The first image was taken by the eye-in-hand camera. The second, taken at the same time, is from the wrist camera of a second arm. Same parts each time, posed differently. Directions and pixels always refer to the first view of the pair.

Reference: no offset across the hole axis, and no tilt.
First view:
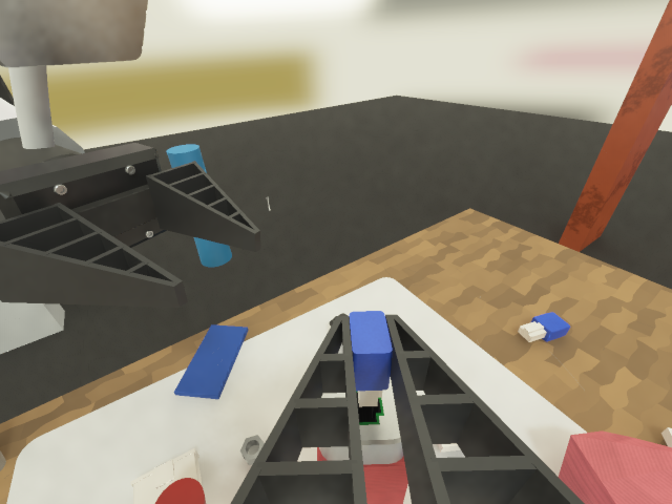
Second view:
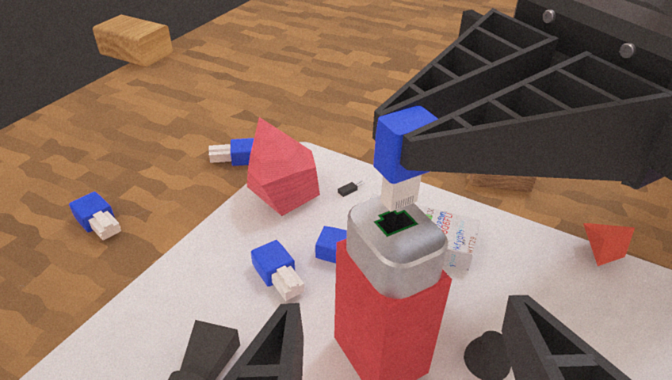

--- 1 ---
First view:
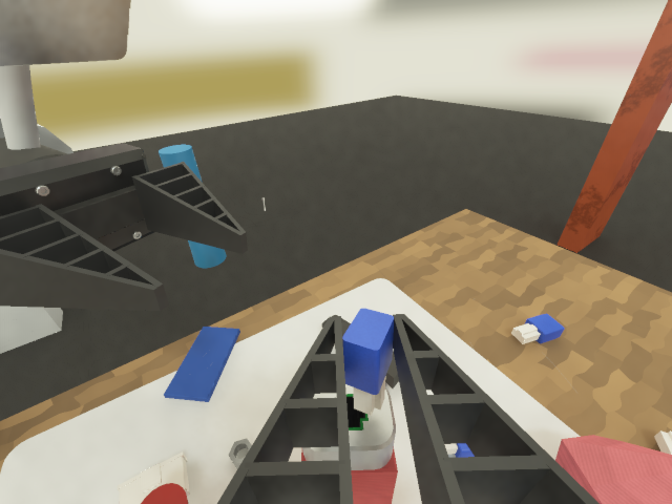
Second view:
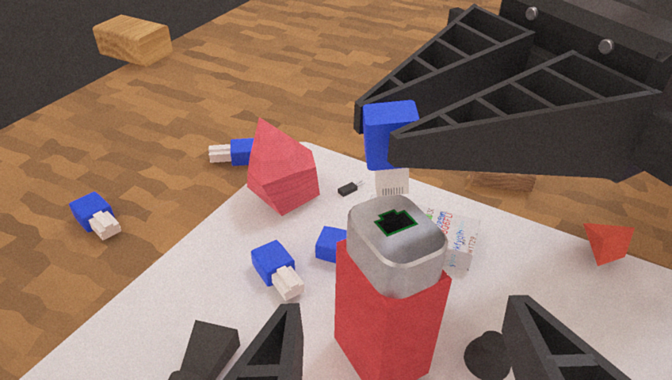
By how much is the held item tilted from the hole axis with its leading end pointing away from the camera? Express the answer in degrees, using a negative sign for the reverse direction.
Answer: -7.0
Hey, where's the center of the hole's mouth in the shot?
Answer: (350, 411)
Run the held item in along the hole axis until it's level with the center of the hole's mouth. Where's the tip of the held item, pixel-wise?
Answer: (367, 414)

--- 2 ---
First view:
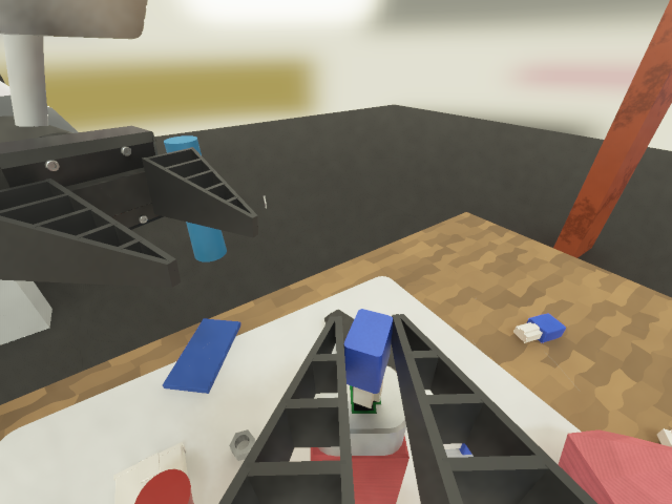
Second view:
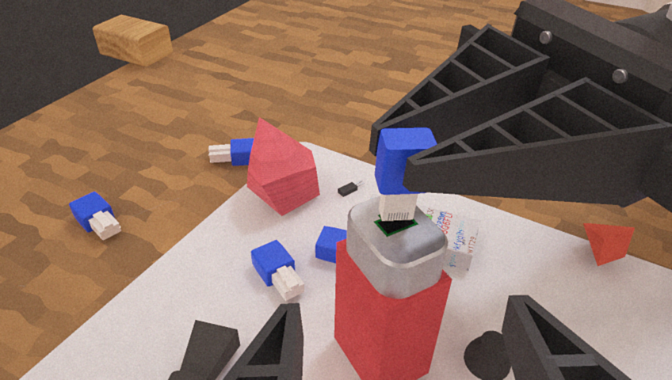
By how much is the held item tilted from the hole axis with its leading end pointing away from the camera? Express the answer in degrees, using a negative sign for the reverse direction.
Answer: 1.4
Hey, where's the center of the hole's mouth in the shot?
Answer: (362, 395)
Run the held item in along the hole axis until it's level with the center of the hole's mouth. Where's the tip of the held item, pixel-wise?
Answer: (365, 396)

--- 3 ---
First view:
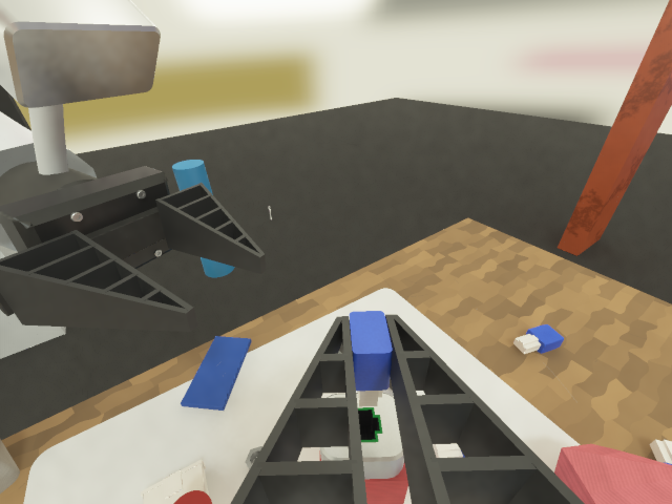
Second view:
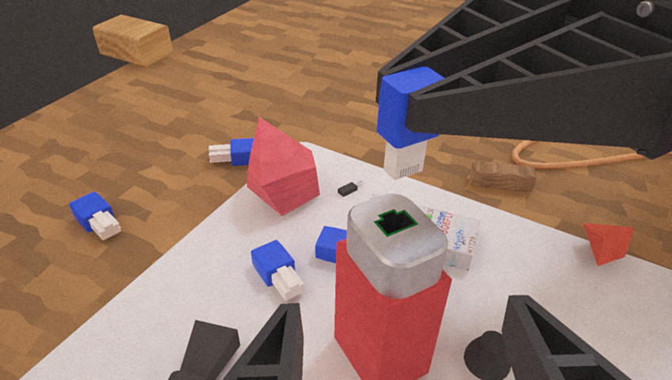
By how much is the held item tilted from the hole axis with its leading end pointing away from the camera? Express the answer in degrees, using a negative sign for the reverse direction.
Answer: 0.2
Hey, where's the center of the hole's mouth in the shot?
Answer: (365, 424)
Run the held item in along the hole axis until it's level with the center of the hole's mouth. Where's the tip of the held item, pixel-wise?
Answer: (364, 424)

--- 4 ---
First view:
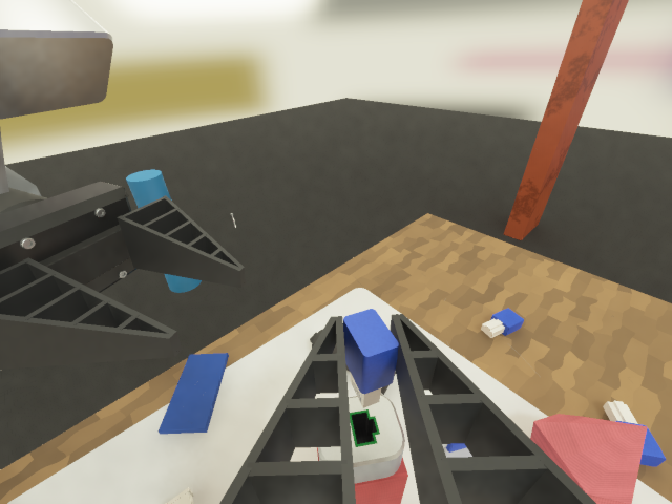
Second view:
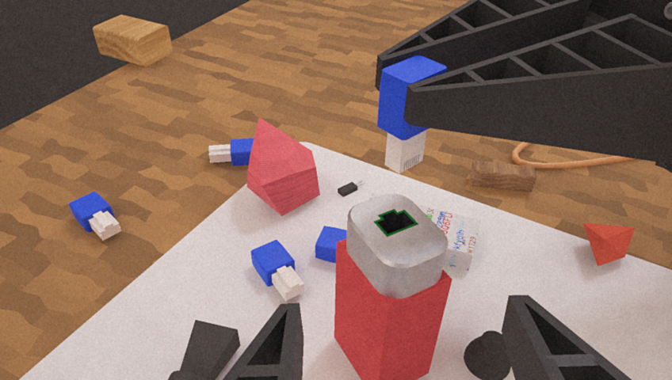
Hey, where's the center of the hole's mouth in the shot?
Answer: (362, 427)
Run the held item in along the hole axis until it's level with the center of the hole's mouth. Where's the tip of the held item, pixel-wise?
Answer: (362, 427)
